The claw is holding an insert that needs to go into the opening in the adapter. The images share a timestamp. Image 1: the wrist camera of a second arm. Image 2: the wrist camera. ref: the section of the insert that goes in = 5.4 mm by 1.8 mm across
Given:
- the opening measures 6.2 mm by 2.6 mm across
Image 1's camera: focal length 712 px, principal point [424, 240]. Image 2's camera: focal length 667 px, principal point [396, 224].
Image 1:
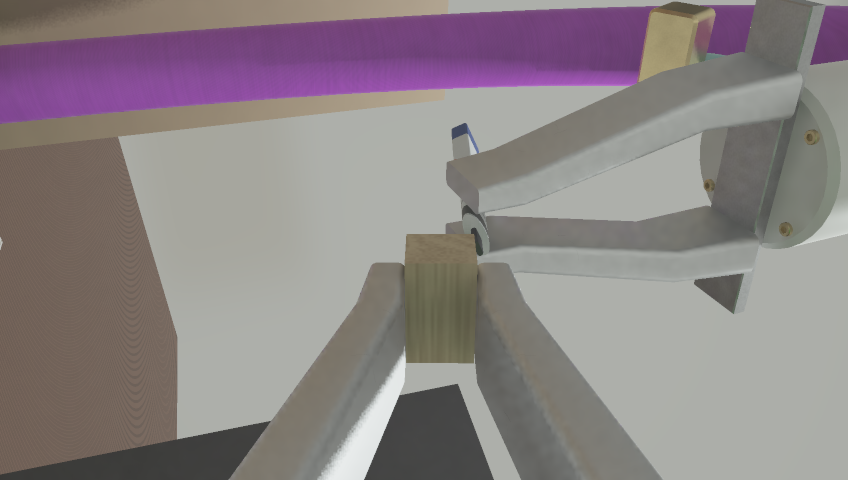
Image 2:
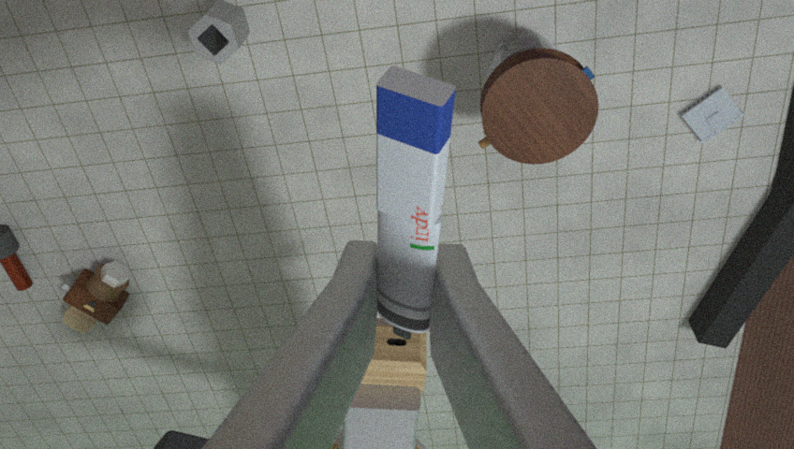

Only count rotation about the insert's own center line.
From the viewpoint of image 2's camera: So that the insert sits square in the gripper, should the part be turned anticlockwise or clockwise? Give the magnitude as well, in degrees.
25° anticlockwise
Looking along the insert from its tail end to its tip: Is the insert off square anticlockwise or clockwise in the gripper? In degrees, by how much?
25° clockwise
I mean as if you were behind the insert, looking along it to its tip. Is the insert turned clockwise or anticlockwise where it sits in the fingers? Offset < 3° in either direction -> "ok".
clockwise
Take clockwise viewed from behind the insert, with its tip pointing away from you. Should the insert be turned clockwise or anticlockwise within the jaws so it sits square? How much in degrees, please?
25° anticlockwise
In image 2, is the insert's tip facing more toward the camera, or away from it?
away
